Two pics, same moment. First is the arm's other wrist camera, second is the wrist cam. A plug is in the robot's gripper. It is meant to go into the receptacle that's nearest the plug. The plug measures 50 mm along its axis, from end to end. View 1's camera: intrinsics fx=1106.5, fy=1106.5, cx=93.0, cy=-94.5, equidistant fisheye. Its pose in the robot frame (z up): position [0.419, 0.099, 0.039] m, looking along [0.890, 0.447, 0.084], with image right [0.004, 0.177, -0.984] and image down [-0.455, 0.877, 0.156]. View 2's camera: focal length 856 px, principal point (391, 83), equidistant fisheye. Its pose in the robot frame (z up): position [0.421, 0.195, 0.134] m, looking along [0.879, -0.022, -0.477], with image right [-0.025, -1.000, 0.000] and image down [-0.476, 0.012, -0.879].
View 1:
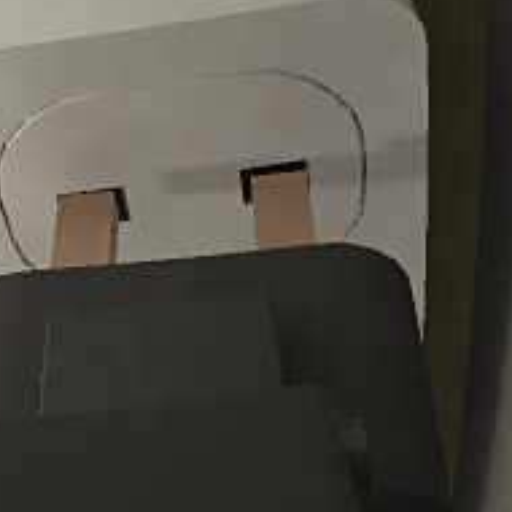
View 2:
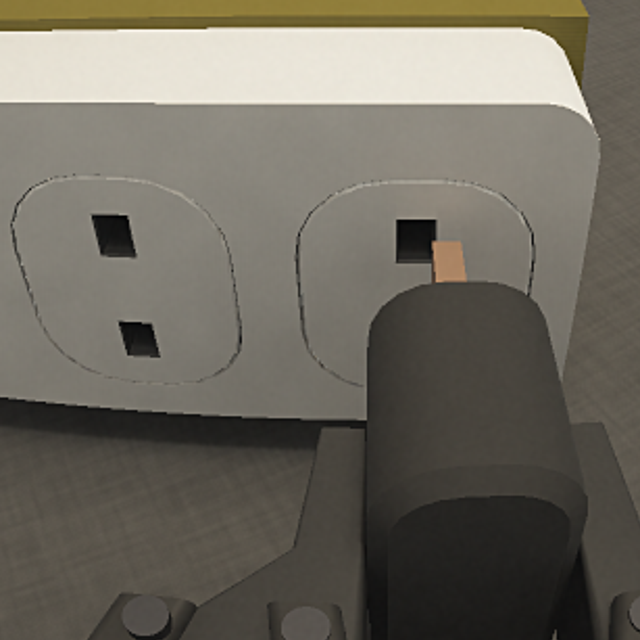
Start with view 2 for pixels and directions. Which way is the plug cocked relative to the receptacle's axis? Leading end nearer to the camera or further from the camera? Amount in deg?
3° further
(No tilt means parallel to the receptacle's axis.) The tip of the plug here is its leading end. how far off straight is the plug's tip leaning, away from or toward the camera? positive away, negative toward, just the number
+3°
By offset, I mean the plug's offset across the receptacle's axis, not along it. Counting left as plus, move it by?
4 mm
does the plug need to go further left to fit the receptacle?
yes
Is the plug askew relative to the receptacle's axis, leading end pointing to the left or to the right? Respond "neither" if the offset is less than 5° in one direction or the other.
neither
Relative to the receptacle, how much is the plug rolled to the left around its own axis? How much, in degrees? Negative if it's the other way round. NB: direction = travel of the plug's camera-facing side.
0
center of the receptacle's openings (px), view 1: (184, 195)
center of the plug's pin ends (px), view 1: (183, 193)
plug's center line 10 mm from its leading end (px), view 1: (184, 256)
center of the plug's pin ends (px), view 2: (443, 316)
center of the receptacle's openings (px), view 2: (414, 297)
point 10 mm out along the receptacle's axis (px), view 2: (416, 344)
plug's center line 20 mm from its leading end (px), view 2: (452, 413)
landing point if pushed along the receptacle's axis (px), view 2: (441, 298)
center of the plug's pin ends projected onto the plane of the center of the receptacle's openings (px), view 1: (181, 170)
